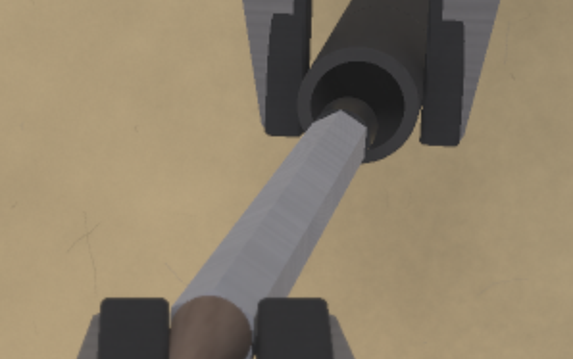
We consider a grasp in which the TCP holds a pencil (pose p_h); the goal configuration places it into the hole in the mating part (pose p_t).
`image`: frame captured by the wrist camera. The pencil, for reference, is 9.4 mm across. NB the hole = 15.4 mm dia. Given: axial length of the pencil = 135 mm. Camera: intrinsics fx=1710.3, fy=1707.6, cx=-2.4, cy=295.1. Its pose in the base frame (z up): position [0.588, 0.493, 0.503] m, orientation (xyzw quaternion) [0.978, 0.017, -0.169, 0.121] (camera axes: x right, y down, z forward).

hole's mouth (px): (357, 106)
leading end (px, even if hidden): (348, 125)
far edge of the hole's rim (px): (338, 147)
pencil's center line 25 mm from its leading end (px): (328, 154)
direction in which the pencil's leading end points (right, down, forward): [0.30, -0.27, 0.92]
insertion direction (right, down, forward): [0.30, -0.34, 0.89]
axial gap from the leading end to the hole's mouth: 12.9 mm
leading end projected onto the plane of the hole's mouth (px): (357, 105)
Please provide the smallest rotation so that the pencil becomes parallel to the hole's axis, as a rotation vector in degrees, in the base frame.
[4, 0, 0]
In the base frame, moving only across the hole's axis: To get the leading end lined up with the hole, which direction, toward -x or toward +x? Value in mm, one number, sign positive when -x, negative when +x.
0.0
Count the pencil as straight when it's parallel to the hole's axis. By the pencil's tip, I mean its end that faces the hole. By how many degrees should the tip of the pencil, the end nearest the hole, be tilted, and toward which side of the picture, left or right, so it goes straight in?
2° to the left
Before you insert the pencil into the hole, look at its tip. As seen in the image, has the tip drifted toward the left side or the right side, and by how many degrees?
The right side, 2 degrees
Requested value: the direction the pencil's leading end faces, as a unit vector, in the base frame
[-0.04, 0.03, -1.00]
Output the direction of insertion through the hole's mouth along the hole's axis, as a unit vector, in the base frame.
[-0.04, 0.11, -0.99]
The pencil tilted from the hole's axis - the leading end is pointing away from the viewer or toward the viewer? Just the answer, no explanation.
away
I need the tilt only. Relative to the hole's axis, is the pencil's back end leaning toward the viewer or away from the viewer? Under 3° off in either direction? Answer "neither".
toward
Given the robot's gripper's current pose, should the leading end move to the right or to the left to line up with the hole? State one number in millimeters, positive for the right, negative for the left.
0.1
